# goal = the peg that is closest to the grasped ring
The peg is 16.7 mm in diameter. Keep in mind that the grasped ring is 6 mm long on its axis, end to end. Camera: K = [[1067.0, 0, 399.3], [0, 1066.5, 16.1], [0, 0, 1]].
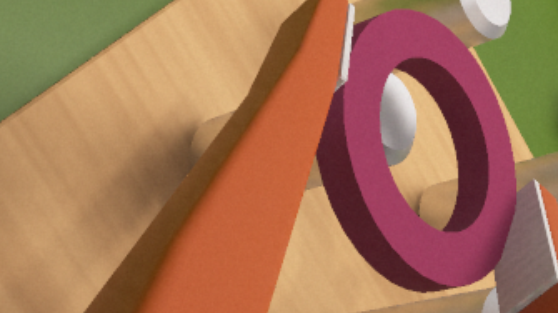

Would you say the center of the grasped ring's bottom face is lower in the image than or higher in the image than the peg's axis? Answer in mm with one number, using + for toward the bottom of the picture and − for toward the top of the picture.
6.6
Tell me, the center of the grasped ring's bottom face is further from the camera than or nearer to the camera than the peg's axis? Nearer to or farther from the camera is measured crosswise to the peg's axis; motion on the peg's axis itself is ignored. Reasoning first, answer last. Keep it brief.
Leading end at (406, 152), peg at (391, 110)
Gap along the axis ≈ 8.4 mm
Pushed straight on, it lands at (361, 165)
Its miss has a component of 43.9 px nearer to the camera
Scale that way ≈ 4.04 px/mm
Offset = 43.9 / 4.04 = 10.9 mm
Answer: Nearer
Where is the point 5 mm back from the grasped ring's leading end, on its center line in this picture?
(433, 144)
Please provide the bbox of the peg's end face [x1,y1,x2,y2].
[364, 71, 416, 149]
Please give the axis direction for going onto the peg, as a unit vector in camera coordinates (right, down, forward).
[-0.77, 0.30, 0.57]
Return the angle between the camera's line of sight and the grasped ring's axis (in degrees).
54 degrees
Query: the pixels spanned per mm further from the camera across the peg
3.8
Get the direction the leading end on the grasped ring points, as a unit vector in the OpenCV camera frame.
[-0.78, 0.30, 0.56]
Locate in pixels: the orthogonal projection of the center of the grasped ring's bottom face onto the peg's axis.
(433, 96)
